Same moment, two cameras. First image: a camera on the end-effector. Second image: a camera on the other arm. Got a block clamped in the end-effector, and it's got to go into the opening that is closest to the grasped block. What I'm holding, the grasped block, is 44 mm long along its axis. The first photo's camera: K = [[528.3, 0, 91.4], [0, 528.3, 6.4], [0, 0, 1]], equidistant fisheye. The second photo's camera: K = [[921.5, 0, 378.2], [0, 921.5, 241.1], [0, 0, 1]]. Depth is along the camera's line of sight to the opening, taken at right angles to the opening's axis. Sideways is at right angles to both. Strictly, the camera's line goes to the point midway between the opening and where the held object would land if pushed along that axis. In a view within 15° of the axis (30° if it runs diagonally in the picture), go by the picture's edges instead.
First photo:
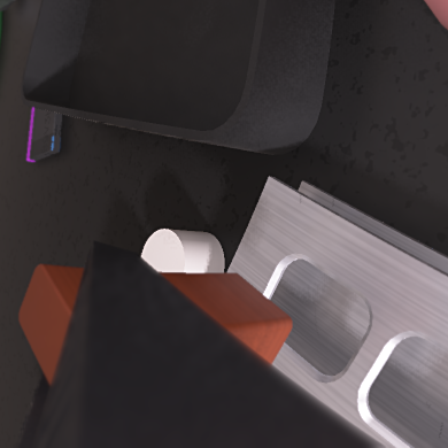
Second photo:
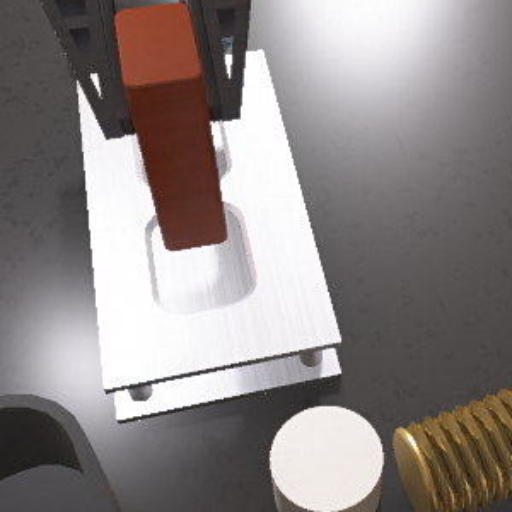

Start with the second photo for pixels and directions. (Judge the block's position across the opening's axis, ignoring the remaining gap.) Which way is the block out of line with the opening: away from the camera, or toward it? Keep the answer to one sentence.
It is out of line toward the camera.

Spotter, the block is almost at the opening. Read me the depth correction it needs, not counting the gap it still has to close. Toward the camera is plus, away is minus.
-1.8 mm

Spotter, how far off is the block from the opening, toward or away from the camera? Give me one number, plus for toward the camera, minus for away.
+1.8 mm
